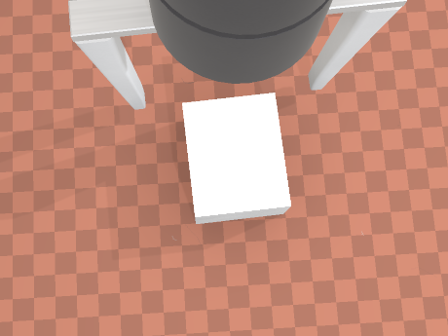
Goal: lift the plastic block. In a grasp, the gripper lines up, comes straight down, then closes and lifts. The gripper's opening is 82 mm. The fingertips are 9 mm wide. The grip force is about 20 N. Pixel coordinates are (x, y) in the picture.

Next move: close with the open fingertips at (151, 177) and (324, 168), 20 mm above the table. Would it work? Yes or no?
Yes
